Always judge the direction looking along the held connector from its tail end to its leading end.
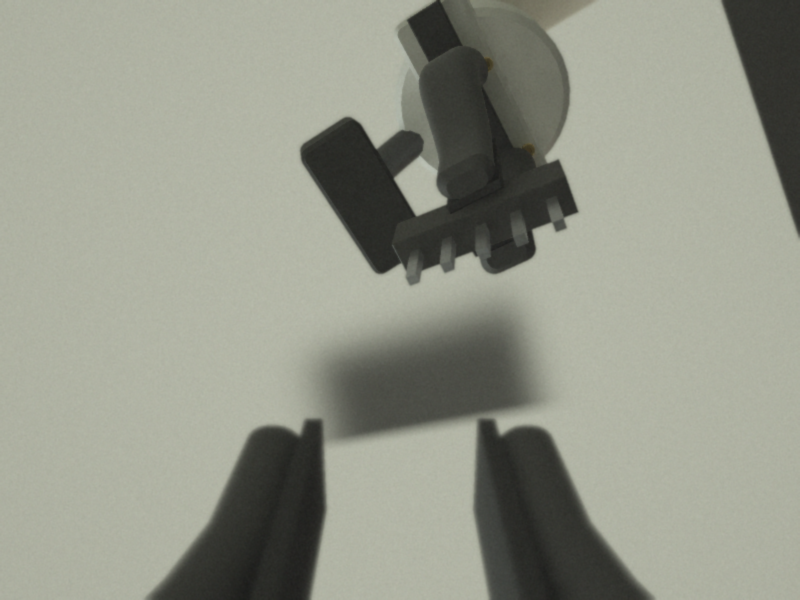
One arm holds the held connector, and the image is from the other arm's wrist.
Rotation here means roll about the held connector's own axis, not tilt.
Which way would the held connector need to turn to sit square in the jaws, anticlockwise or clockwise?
clockwise
